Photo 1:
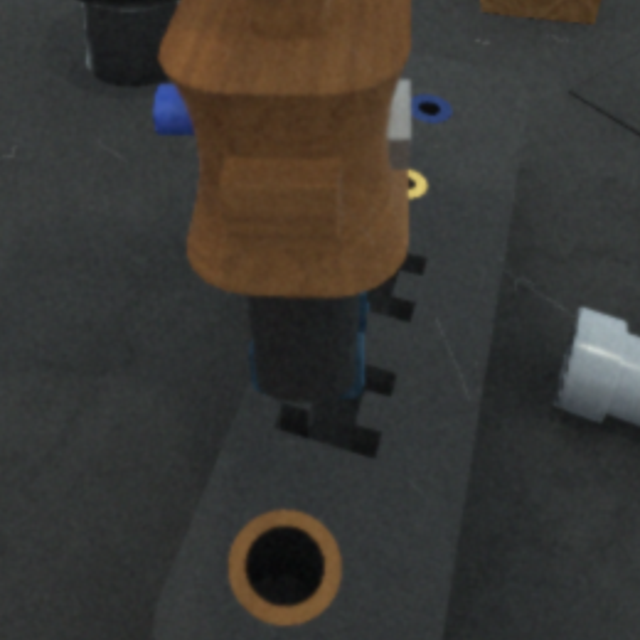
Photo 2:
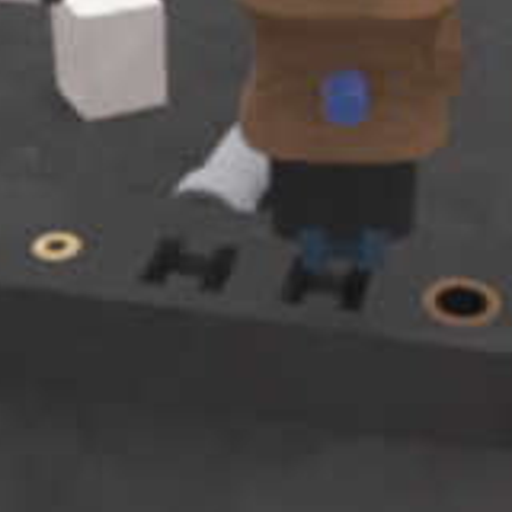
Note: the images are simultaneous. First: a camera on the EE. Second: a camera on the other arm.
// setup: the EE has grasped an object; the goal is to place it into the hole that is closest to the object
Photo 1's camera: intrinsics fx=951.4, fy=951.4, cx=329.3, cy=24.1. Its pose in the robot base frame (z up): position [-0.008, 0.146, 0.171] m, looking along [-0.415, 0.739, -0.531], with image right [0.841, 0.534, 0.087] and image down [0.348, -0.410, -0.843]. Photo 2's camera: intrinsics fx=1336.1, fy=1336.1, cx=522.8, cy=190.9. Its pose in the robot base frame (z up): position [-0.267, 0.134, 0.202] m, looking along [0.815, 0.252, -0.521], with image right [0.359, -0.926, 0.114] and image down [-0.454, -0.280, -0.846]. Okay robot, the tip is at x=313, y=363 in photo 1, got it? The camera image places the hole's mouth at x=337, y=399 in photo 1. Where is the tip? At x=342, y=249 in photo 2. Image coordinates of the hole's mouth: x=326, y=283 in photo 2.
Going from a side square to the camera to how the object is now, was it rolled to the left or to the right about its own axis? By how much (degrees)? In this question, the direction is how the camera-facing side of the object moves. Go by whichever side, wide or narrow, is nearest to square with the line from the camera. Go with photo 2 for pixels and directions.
Right, 1°

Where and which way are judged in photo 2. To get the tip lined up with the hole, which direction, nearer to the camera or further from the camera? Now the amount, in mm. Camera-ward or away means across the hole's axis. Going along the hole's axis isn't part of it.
Further, 4.8 mm

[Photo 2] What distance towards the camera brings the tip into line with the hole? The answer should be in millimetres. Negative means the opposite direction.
-4.8

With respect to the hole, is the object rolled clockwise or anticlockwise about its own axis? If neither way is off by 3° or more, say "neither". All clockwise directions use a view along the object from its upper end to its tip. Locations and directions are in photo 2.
Anticlockwise

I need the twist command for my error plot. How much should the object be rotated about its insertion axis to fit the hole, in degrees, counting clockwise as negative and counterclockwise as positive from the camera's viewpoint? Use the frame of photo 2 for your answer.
-11°

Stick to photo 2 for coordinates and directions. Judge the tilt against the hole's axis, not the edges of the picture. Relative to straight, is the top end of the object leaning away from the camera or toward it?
It leans 7 degrees toward the camera.

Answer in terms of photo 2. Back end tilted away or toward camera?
toward

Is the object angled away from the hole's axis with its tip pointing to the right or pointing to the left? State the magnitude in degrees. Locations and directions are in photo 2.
Right, 2°

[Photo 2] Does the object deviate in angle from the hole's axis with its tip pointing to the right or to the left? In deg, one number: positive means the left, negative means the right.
-2
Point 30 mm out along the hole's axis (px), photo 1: x=354, y=279
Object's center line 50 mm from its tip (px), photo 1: x=298, y=114
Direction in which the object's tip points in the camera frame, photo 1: [0.03, 0.87, 0.49]
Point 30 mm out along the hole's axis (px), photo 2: x=331, y=165
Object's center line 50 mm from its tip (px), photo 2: x=344, y=50
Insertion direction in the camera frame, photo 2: [-0.11, 0.85, 0.52]
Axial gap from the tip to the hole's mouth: 12.3 mm
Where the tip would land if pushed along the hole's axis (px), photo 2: x=340, y=296
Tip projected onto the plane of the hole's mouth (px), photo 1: x=307, y=410

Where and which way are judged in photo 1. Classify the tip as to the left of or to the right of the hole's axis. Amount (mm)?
Left, 4.8 mm

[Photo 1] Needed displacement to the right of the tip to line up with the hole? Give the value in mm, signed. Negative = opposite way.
4.8
